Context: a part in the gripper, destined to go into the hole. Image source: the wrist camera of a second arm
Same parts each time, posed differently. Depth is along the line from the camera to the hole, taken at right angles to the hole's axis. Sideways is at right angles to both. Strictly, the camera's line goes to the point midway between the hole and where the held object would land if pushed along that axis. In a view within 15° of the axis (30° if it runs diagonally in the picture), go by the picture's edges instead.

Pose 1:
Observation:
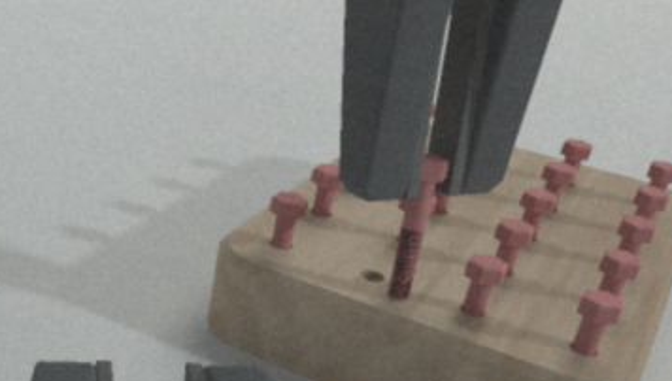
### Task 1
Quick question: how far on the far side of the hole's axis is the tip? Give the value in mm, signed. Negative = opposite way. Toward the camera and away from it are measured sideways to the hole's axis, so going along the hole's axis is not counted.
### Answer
-4.7

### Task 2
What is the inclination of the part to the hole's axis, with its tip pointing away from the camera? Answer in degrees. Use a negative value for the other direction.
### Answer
-3

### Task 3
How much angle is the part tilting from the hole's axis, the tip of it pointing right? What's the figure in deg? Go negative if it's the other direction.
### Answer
2

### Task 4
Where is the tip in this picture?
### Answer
(398, 296)

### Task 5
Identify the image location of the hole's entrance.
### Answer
(372, 276)

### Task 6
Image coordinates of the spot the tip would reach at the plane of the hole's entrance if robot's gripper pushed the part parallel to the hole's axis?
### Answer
(397, 297)

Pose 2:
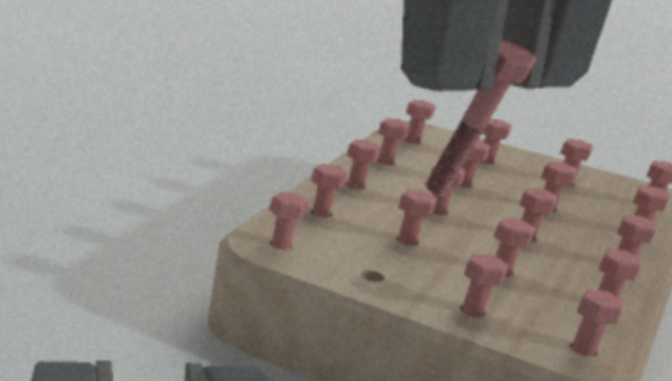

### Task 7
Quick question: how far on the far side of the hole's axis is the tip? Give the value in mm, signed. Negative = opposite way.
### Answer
-7.8

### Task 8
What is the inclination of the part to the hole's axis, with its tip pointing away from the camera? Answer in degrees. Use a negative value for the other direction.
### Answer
13

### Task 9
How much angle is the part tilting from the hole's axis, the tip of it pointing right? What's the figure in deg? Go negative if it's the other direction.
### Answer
-12

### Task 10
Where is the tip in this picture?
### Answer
(435, 188)

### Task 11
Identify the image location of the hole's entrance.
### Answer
(372, 276)

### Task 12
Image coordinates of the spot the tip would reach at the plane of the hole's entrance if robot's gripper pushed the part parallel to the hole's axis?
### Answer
(402, 309)

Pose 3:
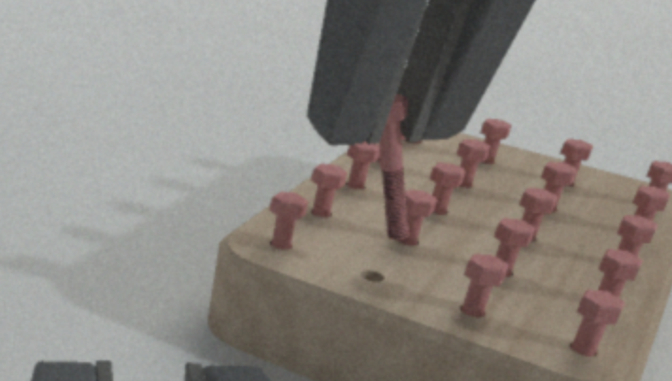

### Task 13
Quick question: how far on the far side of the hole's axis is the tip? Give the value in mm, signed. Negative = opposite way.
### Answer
1.4

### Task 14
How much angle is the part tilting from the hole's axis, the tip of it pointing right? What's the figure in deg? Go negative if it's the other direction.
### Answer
17

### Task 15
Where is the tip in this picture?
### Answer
(398, 235)

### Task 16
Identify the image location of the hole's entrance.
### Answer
(372, 276)

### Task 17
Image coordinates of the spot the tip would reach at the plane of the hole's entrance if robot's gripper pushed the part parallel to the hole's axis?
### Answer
(387, 274)

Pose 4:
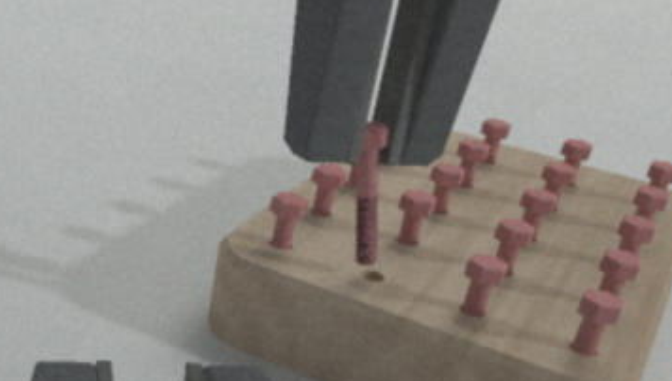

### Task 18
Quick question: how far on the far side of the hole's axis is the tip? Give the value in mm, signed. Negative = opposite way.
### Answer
-1.1

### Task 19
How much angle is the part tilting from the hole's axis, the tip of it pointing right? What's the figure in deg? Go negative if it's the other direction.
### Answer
11

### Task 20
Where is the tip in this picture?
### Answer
(366, 261)

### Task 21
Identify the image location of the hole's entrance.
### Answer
(372, 276)

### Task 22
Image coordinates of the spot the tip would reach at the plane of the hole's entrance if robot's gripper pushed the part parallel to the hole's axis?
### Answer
(362, 277)

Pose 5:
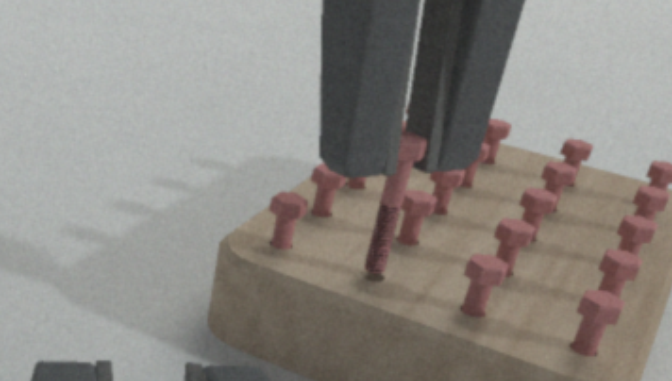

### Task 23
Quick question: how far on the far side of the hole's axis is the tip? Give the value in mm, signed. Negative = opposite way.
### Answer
0.0

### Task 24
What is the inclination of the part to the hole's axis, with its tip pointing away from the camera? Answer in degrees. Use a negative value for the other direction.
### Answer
0

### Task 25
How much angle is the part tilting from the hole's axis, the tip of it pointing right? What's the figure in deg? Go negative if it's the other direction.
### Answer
0

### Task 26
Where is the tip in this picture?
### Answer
(374, 269)

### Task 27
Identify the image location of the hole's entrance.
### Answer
(372, 276)

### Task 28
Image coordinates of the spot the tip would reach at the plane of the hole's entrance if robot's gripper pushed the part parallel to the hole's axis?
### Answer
(372, 276)

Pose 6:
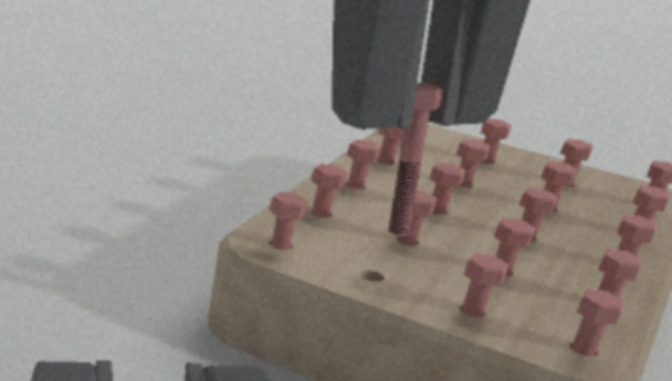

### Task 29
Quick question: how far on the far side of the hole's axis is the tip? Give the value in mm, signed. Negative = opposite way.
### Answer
-2.3

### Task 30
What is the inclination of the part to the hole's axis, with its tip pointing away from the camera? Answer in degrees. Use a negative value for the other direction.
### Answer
-2

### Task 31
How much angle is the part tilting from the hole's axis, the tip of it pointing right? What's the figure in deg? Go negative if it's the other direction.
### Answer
5

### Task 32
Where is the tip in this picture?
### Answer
(399, 232)

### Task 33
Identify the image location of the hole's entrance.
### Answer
(372, 276)

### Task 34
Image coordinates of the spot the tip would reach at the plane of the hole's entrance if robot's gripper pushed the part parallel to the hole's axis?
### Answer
(384, 286)

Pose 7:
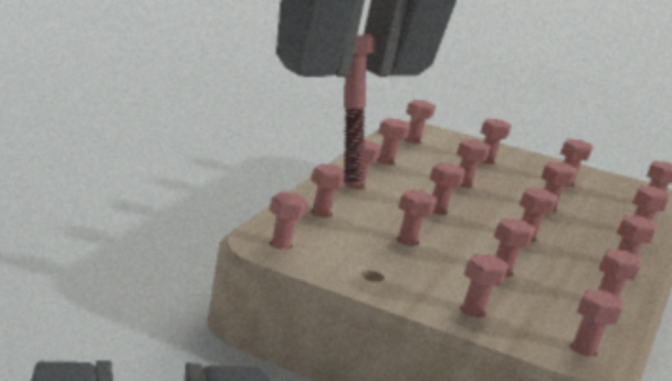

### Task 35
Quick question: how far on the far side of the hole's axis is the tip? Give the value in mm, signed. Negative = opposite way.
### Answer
2.6

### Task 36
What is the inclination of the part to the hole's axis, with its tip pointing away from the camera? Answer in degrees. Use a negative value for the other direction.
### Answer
-11

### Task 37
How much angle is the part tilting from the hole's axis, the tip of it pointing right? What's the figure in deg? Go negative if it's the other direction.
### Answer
12

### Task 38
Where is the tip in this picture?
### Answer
(353, 182)

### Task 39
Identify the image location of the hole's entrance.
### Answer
(372, 276)

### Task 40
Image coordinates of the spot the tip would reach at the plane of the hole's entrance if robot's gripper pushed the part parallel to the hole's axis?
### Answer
(335, 259)

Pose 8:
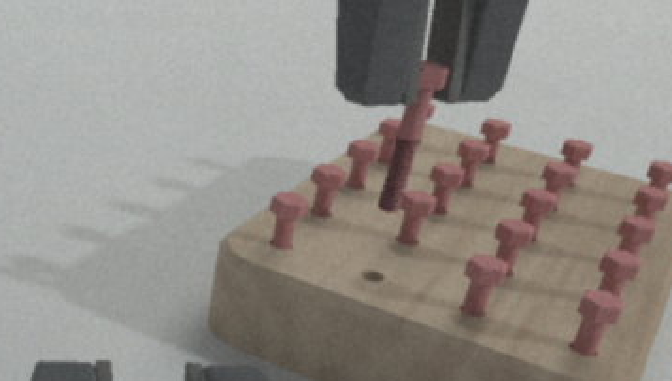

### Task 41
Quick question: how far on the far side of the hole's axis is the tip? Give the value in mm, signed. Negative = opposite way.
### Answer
-1.2

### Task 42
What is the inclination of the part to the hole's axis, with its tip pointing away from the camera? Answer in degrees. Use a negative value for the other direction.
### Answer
-1

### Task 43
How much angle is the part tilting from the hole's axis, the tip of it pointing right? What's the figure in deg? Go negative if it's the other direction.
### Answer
-1

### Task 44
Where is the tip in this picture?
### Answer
(387, 208)

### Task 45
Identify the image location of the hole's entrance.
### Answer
(372, 276)

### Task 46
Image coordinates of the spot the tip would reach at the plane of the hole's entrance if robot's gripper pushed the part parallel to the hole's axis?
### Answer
(370, 279)
